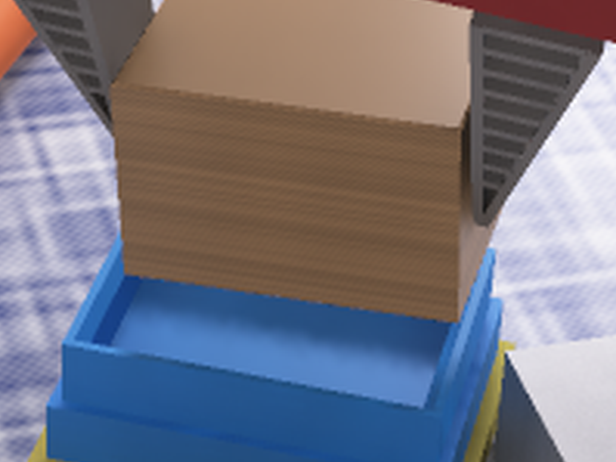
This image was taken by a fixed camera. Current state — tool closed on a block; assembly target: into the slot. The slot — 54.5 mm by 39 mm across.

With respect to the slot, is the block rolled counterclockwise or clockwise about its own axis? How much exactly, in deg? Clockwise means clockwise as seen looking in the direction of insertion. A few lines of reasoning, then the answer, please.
Across its lower end, its midline runs from [164, 209] to [482, 254]
Matched to the slot, that would run from [163, 211] to [483, 251]
So it's rolled about 2° clockwise
Final answer: 2 degrees clockwise

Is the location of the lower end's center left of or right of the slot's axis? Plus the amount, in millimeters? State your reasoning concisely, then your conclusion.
Lower end at [321, 231], slot at [285, 295]
Gap along the axis ≈ 13.7 mm
Pushed straight in, it lands at [317, 299]
Its miss has a component of 32.0 px right
Scale that way ≈ 6.13 px/mm
Offset = 32.0 / 6.13 = 5.2 mm
Final answer: 5.2 mm right

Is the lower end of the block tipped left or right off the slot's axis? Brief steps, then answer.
Lower end at [321, 231]
30 mm back along its center line: [318, 72]
If it were straight, that would be at [332, 74]
The difference has a component of 14.0 px left
At about 6.5 px/mm, that's 14.0 / 6.5 = 2.2 mm
Its top leans asin(2.2 / 30) = 4° that way, so its lower end points right
Final answer: Right

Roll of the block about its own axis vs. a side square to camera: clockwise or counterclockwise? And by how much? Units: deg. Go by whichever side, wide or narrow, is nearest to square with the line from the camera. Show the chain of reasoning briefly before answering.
Across its lower end, its midline runs from [164, 209] to [482, 254]
Square to the camera, that would run from [156, 235] to [486, 227]
So it's rolled about 16° clockwise
Final answer: 16 degrees clockwise

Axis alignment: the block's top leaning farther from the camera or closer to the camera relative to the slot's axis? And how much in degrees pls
1 degree farther

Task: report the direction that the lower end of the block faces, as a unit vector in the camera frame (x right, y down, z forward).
[0.00, 0.81, 0.59]

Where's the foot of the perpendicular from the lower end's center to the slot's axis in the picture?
[289, 227]
